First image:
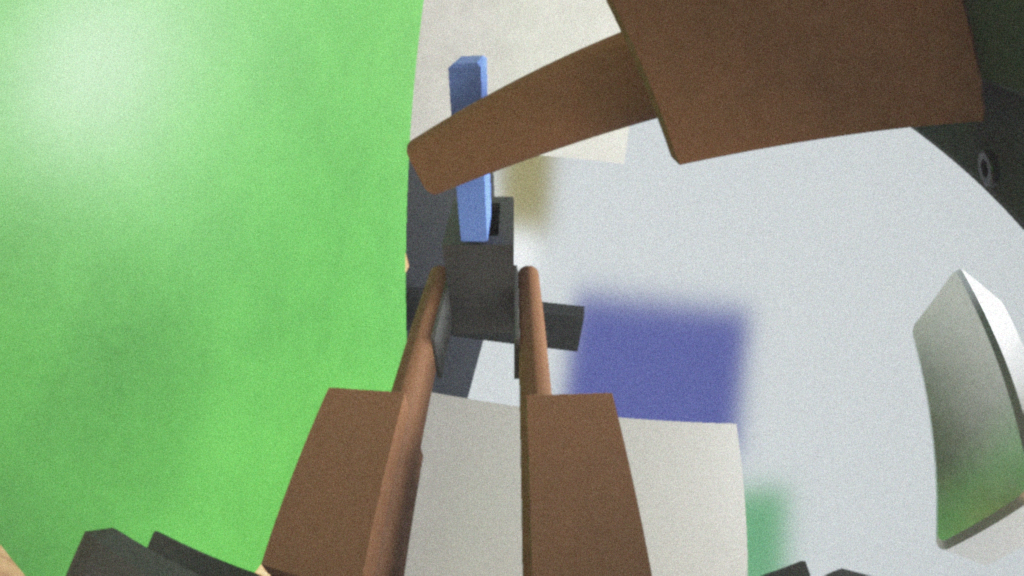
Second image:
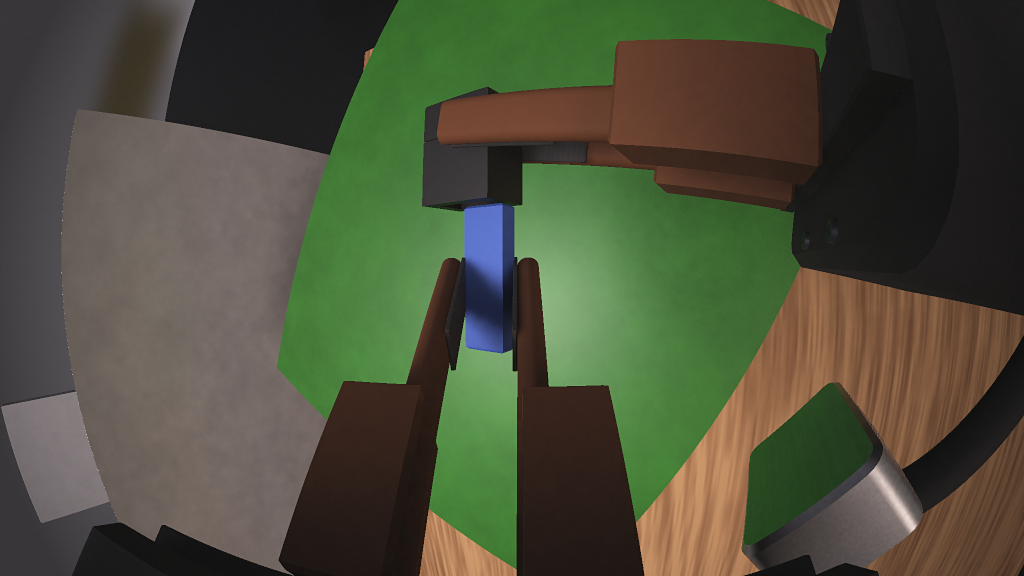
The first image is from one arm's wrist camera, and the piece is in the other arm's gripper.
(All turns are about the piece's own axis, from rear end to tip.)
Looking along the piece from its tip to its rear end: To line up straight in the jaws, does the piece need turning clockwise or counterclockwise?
Counterclockwise

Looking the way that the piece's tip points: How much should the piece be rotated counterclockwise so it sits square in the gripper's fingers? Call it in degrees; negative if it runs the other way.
-30.8

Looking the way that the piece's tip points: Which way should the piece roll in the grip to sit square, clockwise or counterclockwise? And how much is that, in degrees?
Clockwise, 30.8 degrees

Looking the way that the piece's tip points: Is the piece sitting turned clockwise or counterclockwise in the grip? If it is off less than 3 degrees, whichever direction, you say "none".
Counterclockwise
